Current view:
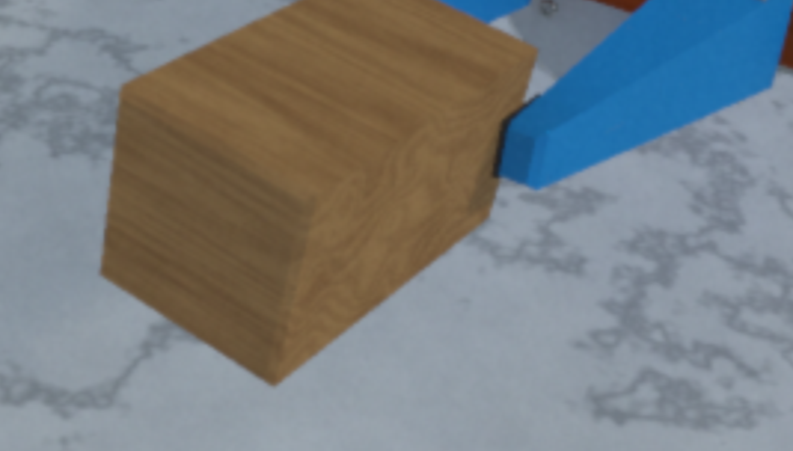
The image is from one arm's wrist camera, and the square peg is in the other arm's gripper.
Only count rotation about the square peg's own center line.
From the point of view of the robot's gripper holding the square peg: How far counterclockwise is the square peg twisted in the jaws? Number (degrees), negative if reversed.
7
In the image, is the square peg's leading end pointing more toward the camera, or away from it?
Toward
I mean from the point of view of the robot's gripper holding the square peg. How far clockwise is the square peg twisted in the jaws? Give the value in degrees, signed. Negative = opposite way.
-7
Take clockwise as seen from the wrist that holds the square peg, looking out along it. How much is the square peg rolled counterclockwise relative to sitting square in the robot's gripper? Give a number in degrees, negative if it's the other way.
7
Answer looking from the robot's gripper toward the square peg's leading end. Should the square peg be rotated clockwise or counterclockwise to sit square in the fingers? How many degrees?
7° clockwise
